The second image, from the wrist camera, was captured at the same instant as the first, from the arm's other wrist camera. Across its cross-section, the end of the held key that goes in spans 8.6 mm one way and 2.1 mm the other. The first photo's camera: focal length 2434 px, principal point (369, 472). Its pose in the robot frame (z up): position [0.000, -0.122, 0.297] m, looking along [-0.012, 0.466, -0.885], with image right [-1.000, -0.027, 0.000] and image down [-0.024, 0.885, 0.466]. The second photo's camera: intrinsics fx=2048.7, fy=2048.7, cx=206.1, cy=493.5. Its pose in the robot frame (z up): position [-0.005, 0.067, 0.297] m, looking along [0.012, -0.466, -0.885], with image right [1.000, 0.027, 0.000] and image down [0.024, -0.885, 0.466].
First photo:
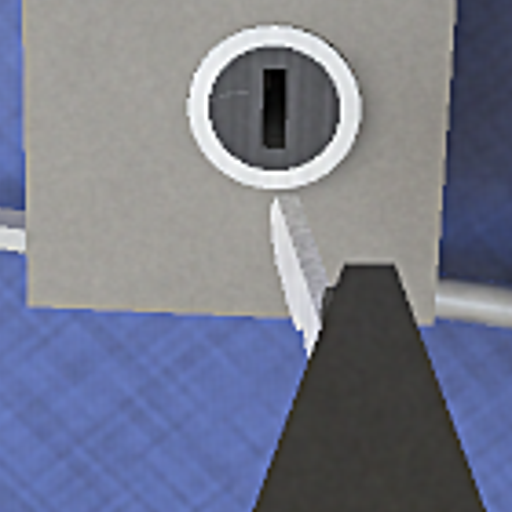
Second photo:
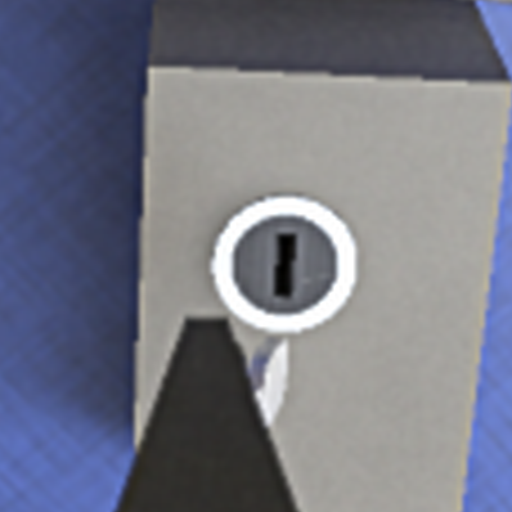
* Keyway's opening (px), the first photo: (274, 108)
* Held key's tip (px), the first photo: (282, 219)
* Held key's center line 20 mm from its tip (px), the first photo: (316, 320)
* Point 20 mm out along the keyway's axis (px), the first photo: (267, 173)
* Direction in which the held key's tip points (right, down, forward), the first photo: [-0.19, -0.55, 0.81]
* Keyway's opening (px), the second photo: (284, 265)
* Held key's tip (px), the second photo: (278, 357)
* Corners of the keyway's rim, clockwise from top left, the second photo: (277, 232), (297, 233), (292, 297), (272, 296)
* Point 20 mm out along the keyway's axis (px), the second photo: (290, 324)
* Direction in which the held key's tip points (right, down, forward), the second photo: [0.19, -0.36, 0.91]
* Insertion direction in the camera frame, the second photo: [0.00, -0.47, 0.88]
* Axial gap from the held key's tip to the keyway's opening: 31.3 mm
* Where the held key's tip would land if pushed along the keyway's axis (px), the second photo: (271, 261)
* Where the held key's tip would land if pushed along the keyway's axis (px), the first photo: (291, 114)
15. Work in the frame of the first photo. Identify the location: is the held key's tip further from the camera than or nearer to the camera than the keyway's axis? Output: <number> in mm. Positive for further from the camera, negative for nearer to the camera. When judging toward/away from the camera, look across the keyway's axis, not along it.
+0.4
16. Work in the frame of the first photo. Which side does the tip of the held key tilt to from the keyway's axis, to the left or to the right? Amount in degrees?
Left, 11°
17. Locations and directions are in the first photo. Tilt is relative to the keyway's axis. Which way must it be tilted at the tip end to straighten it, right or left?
right
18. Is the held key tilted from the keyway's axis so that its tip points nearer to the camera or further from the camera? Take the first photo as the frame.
Nearer
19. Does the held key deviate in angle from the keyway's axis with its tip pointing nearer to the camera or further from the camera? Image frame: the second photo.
Further
